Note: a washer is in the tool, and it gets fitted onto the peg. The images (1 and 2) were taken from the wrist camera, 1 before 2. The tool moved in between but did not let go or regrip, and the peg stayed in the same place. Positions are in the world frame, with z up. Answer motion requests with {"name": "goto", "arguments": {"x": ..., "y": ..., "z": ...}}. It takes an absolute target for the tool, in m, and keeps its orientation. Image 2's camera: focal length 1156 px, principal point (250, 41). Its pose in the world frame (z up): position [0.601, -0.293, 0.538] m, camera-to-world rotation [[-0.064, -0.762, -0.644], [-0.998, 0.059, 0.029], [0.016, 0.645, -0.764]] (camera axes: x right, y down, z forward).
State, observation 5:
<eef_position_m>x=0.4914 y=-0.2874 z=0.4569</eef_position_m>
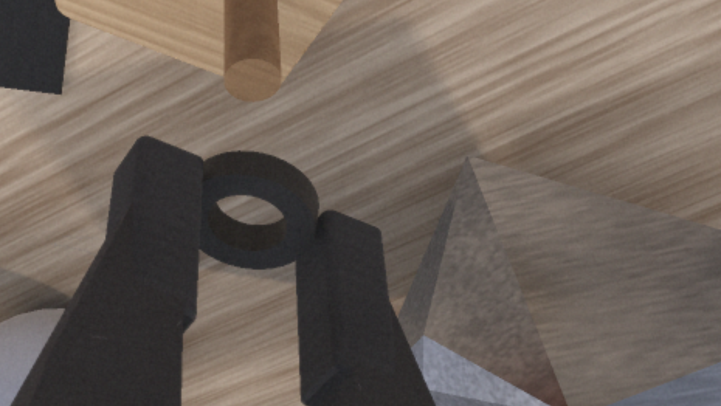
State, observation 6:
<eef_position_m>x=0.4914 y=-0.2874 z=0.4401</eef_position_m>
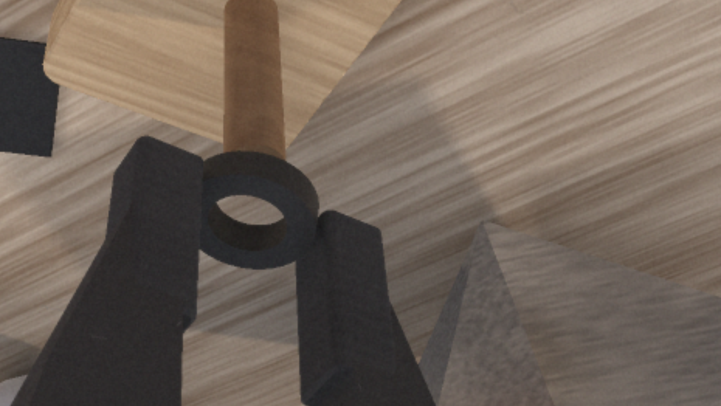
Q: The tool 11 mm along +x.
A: {"name": "goto", "arguments": {"x": 0.5024, "y": -0.2874, "z": 0.4401}}

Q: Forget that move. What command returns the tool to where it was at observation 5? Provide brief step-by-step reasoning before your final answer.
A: Now at x=0.4914 y=-0.2874 z=0.4401
Move by x=0.0000 y=0.0000 z=0.0168
x: 0.4914 + 0.0000 = 0.4914
y: -0.2874 + 0.0000 = -0.2874
z: 0.4401 + 0.0168 = 0.4569
Answer: {"name": "goto", "arguments": {"x": 0.4914, "y": -0.2874, "z": 0.4569}}
